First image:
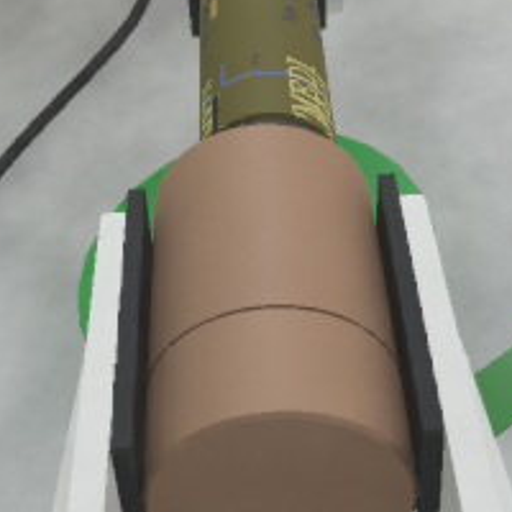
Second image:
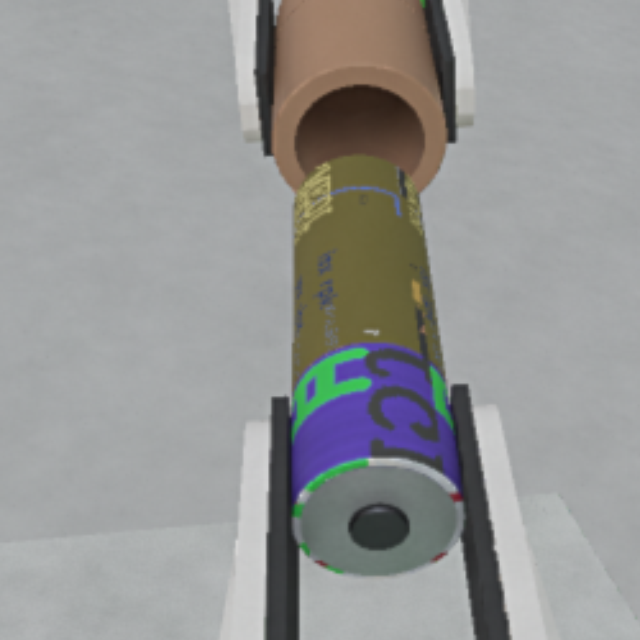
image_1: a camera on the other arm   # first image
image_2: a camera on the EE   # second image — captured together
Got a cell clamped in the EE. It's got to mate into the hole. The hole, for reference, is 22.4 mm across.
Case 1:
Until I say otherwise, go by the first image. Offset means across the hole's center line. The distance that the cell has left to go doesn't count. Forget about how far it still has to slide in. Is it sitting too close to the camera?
No

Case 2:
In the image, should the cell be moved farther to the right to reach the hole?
No

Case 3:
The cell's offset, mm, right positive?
1.3 mm

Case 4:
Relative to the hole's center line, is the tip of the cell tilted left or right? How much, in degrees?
0°
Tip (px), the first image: (269, 169)
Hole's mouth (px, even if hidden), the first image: (262, 207)
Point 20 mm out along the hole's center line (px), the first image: (257, 119)
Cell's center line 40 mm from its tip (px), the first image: (259, 21)
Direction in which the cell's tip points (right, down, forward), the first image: [0.03, 0.60, -0.80]
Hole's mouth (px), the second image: (359, 143)
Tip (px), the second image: (356, 209)
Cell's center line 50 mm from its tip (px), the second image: (371, 412)
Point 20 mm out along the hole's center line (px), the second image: (364, 206)
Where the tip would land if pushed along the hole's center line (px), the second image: (353, 167)
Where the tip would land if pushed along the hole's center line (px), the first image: (273, 231)
